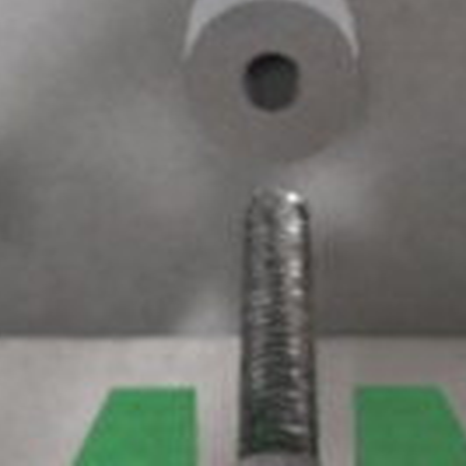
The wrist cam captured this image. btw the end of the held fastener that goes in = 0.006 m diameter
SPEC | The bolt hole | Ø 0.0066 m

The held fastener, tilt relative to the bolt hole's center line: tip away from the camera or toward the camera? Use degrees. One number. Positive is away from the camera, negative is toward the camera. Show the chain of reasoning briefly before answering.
If it were straight, the held fastener would be seen about 29° from end-on
It's seen about 39° from end-on
Its rear end leans 39 - 29 = 10° away from the camera, so its tip points toward the camera
=> -10

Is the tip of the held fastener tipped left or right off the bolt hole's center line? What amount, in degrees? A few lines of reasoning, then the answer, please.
Tip at [277, 213]
20 mm back along its center line: [277, 393]
If it were straight, that would be at [282, 355]
The difference has a component of 5.8 px left
At about 13.42 px/mm, that's 5.8 / 13.42 = 0.4 mm
Its rear end leans asin(0.4 / 20) = 1° that way, so its tip points right
=> right, 1°
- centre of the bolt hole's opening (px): [272, 82]
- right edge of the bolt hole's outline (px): [303, 81]
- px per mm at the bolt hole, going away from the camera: 9.1
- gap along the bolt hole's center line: 24.9 mm
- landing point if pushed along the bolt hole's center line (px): [273, 87]
